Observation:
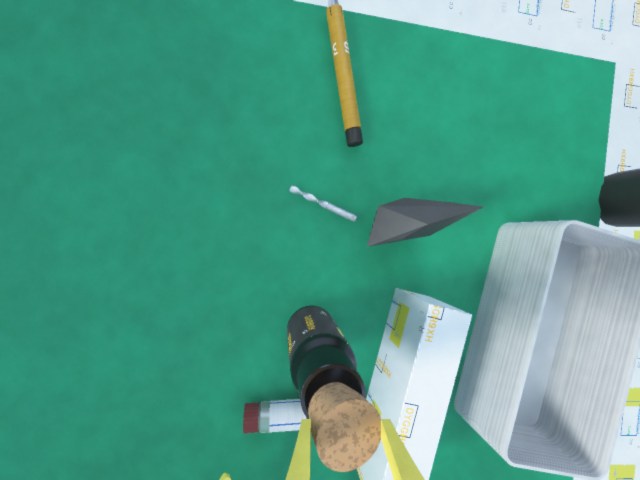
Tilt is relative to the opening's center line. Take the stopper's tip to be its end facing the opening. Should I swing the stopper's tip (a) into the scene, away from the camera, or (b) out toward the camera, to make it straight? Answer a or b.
a

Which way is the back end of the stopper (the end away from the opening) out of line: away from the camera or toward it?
Away from the camera

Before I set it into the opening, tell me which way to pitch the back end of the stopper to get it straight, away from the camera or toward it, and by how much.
Toward the camera by 3°

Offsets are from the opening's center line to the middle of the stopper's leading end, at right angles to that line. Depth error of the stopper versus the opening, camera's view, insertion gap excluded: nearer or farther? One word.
farther

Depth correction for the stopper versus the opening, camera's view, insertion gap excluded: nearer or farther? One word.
nearer

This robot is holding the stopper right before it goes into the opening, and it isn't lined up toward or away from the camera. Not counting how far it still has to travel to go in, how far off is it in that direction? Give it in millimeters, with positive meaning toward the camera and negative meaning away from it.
-3 mm

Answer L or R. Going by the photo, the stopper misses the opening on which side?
L

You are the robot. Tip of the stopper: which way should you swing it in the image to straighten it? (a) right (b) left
a
